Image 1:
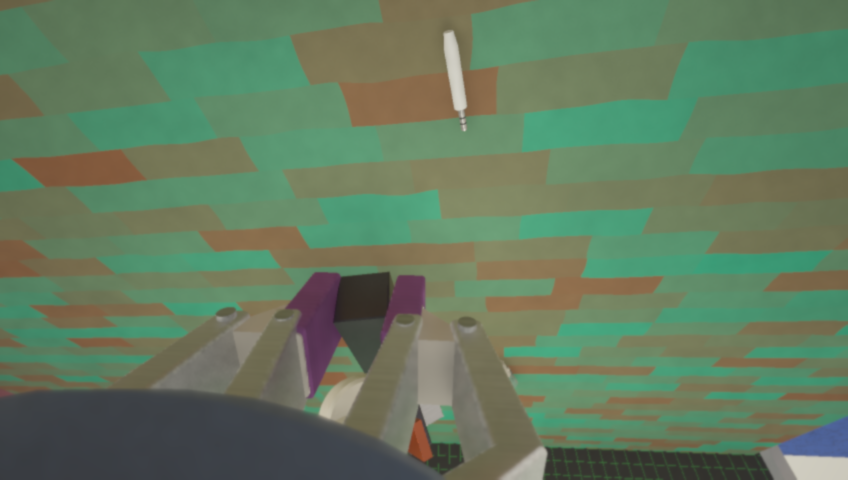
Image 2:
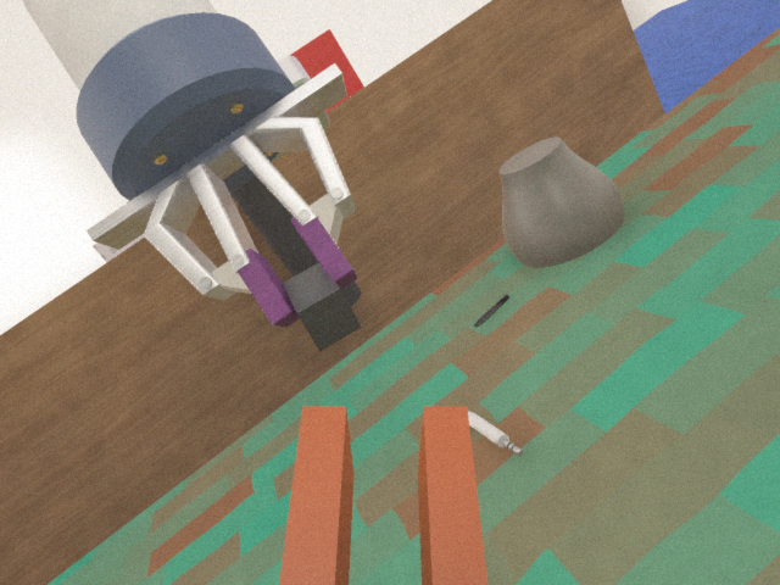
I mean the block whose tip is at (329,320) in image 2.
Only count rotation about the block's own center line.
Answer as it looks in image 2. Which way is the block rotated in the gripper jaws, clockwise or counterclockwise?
Clockwise
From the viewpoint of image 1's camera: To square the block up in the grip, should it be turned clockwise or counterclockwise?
Clockwise
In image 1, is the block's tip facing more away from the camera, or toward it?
Away
